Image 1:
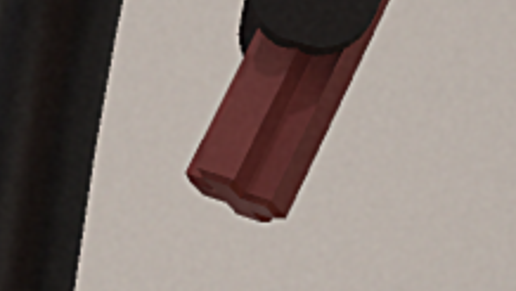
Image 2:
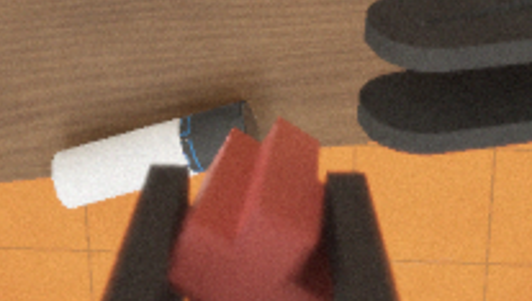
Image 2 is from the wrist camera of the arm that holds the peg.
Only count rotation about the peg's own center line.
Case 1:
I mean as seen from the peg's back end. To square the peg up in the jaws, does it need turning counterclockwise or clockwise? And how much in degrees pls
Counterclockwise, 29 degrees

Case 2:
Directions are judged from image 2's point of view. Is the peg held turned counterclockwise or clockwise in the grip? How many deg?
Clockwise, 29 degrees

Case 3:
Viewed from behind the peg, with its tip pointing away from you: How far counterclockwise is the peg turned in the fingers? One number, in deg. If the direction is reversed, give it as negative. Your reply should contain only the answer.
-29
